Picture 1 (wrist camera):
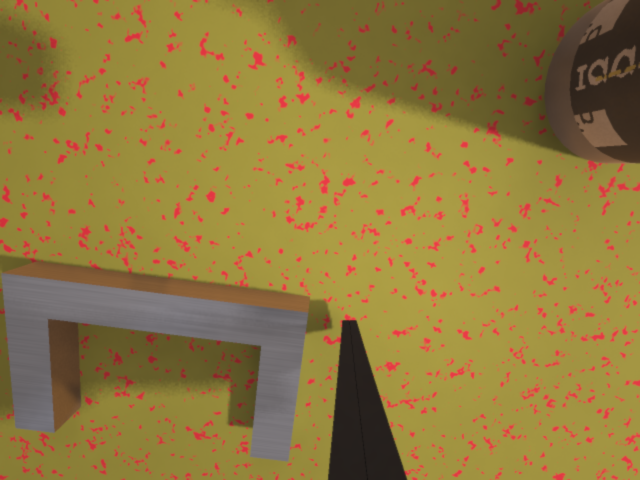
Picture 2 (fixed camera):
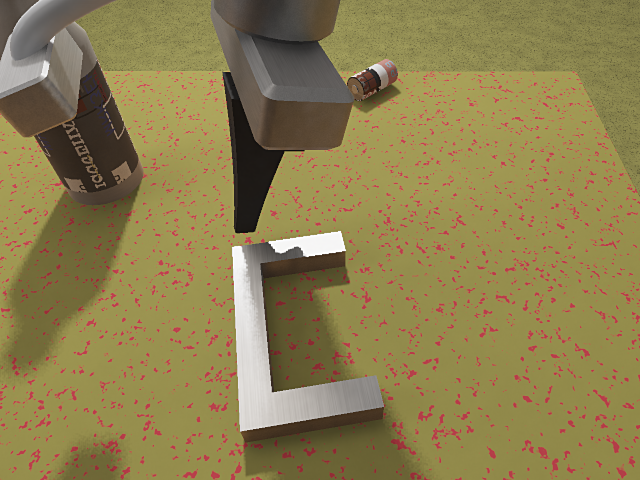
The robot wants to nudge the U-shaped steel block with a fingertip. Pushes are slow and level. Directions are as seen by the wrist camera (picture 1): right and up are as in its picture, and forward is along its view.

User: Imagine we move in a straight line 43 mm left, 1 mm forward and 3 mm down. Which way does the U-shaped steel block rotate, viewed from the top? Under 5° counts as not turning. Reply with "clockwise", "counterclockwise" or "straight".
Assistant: straight
